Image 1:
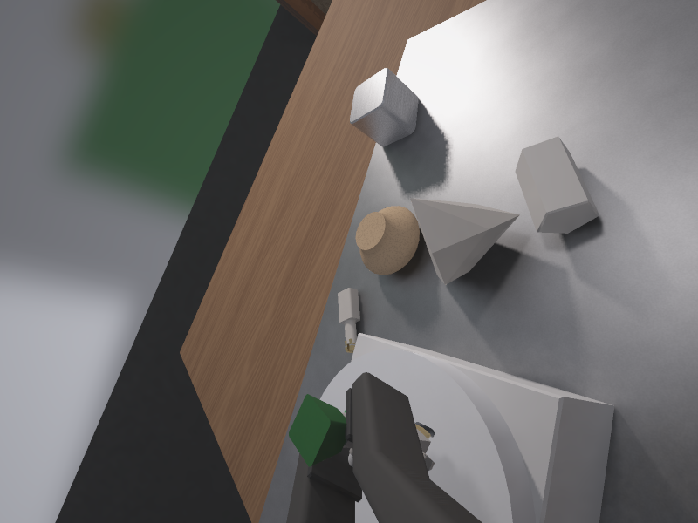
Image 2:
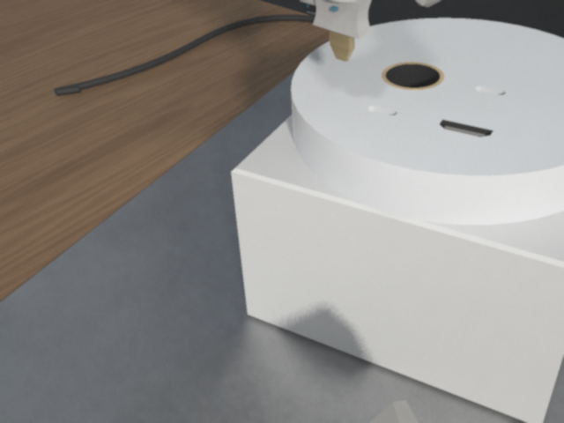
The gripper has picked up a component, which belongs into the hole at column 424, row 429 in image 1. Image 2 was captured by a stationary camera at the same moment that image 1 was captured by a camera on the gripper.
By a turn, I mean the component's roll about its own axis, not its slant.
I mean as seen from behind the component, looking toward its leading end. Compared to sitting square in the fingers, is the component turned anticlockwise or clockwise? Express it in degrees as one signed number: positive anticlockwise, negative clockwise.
22

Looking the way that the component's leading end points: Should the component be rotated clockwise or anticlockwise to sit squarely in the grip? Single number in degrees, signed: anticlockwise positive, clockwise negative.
-22

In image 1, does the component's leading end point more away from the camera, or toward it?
Away
